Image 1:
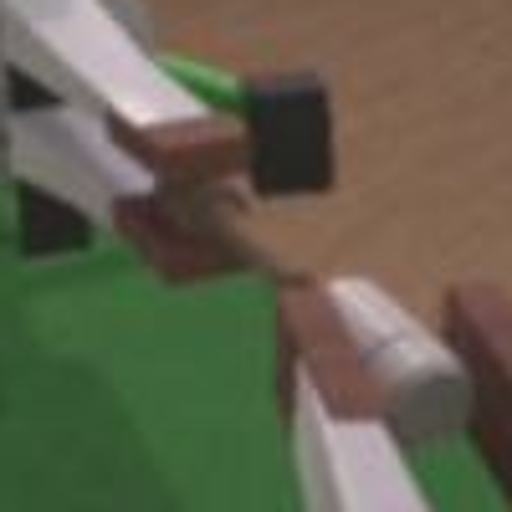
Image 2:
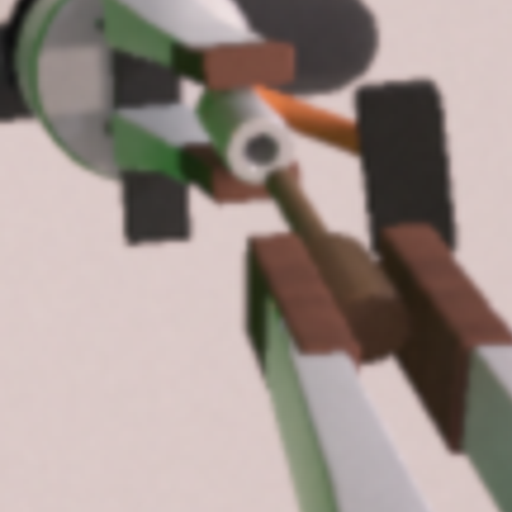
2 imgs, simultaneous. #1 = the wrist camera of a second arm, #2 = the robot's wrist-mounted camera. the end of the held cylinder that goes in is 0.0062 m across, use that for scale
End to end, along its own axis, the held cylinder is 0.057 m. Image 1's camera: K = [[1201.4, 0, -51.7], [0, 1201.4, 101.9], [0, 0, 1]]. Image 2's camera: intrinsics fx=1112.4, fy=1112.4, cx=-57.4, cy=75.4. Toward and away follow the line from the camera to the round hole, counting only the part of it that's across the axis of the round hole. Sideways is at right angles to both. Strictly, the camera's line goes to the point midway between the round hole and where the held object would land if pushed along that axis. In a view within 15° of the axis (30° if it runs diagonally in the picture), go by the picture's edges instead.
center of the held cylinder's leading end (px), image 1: (301, 287)
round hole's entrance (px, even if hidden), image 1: (341, 317)
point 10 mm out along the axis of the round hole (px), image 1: (312, 289)
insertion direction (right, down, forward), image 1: [0.19, 0.32, -0.93]
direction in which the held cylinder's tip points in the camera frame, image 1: [0.18, 0.25, -0.95]
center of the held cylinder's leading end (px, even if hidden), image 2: (278, 179)
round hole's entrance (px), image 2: (261, 151)
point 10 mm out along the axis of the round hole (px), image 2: (276, 170)
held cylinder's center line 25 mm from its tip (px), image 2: (311, 235)
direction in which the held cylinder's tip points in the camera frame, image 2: [0.04, -0.33, 0.94]
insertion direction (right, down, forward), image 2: [-0.04, -0.33, 0.94]
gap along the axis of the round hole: 11.4 mm
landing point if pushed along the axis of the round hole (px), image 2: (260, 157)
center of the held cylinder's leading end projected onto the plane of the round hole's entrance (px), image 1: (333, 319)
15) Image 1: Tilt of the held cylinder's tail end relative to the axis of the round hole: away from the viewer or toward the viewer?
away
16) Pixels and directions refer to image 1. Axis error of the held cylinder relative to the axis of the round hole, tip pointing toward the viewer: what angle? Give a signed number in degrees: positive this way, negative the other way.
3
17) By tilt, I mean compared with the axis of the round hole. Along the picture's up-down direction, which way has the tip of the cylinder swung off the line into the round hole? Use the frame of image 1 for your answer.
Upward
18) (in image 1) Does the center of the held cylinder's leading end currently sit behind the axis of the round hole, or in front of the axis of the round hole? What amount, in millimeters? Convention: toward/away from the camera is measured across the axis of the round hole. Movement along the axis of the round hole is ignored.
in front, 0.9 mm
